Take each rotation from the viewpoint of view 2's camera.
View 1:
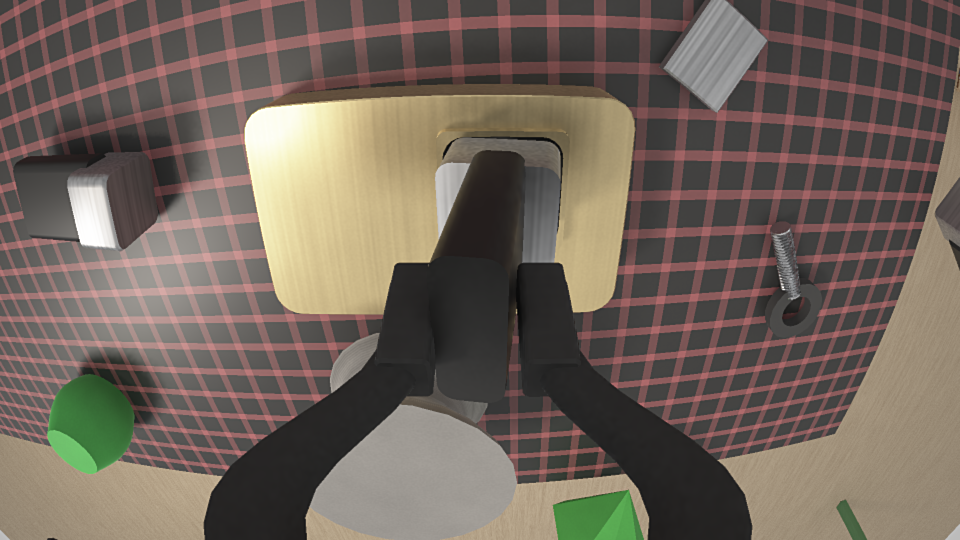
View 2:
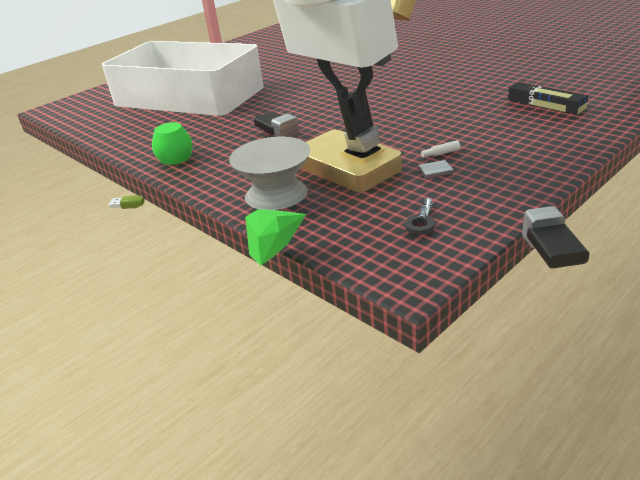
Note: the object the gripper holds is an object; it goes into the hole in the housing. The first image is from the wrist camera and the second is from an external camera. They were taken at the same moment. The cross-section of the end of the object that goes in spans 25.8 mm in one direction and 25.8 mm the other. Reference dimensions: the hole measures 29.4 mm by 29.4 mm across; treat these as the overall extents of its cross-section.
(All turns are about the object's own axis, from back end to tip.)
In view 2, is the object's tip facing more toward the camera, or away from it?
away
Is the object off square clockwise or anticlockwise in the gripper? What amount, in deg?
0°
